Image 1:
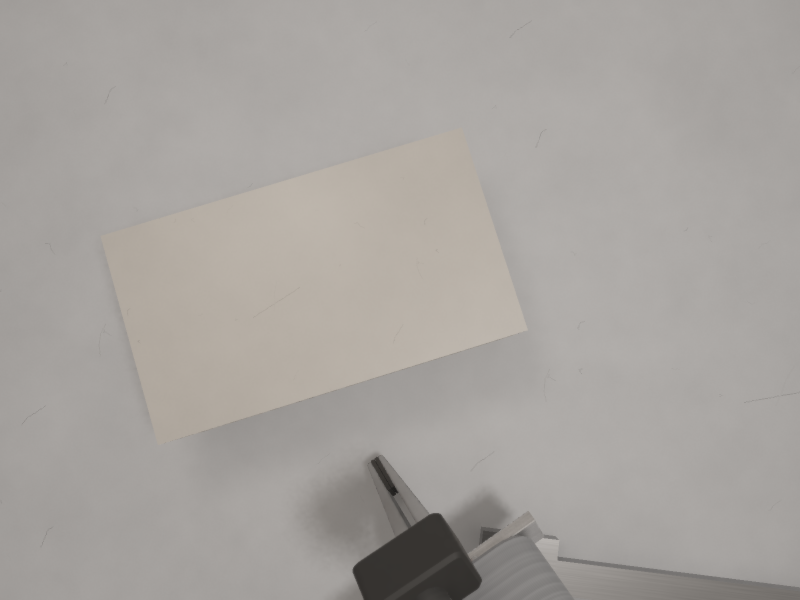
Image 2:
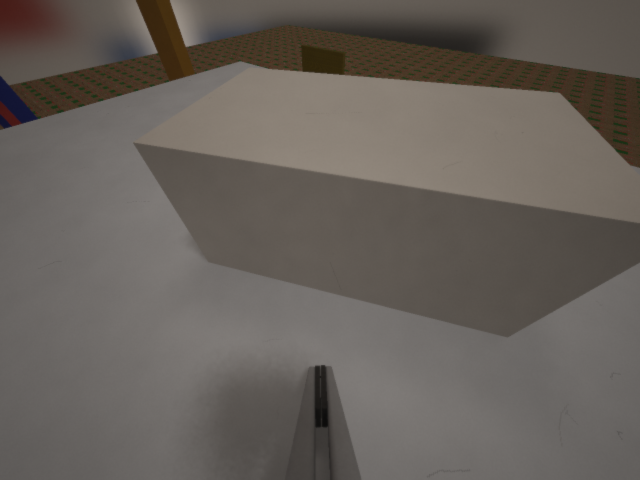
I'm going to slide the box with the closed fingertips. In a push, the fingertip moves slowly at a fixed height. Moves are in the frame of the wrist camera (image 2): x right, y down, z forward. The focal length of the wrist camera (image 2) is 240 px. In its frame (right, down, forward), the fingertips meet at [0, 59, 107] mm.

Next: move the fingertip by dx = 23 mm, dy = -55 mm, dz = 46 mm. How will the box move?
It slides along with almost no turn.

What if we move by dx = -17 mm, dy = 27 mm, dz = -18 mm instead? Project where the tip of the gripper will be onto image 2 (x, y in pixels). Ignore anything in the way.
[275, 473]
